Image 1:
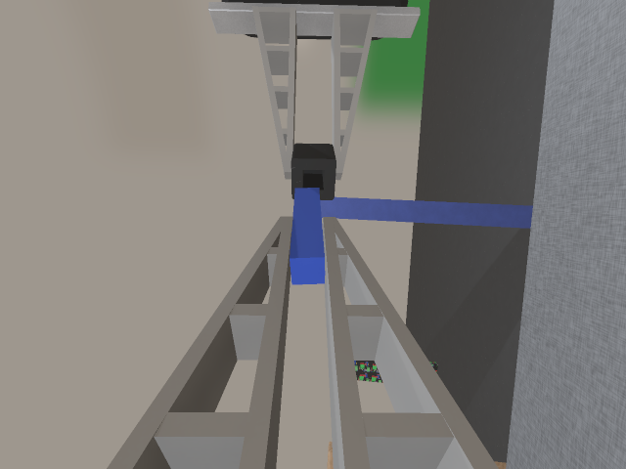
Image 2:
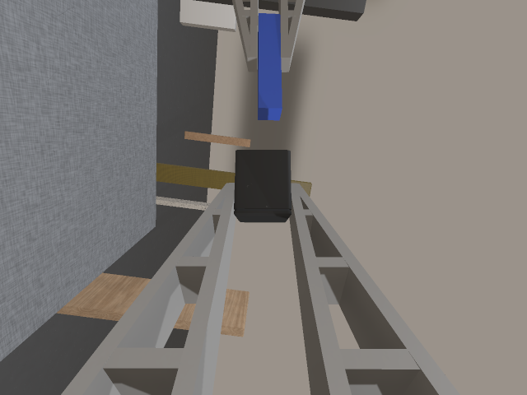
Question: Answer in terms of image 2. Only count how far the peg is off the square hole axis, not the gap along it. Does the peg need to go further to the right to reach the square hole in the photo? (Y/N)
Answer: N
